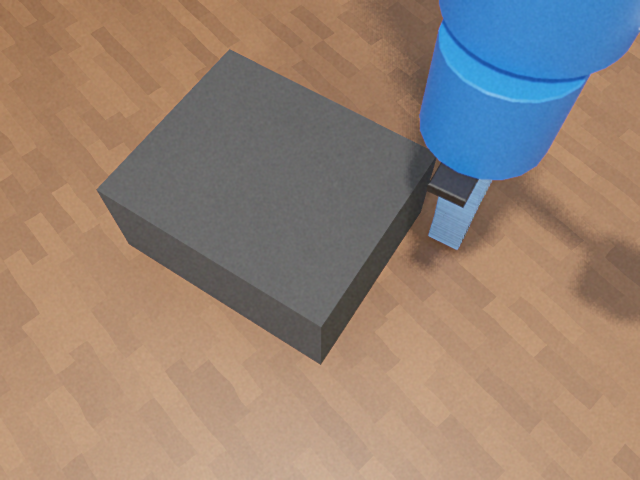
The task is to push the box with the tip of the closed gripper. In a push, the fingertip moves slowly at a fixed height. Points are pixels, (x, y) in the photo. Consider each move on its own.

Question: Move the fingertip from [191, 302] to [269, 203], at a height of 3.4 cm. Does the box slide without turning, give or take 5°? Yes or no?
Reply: Yes

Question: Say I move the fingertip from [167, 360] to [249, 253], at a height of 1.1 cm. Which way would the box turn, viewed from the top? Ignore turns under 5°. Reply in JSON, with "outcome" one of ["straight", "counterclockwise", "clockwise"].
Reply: {"outcome": "straight"}

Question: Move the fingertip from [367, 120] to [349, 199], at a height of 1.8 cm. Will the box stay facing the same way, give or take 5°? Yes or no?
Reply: No

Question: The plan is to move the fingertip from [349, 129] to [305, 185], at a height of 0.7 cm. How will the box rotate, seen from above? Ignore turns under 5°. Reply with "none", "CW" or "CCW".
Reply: none

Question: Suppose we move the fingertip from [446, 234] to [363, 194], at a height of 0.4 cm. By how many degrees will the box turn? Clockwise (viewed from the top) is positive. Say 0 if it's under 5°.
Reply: -15

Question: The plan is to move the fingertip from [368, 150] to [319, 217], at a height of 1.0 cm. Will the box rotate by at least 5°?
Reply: Yes

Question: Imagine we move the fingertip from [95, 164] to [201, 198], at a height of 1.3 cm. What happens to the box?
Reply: It slides along with almost no turn.

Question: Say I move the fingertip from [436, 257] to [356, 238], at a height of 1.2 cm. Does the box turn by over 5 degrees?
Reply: No.

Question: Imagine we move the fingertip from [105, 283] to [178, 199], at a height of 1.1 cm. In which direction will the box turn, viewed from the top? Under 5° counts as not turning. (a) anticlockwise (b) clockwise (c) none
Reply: b

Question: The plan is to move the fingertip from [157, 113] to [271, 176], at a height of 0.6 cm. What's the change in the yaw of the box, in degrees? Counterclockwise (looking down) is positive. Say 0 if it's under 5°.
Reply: -11
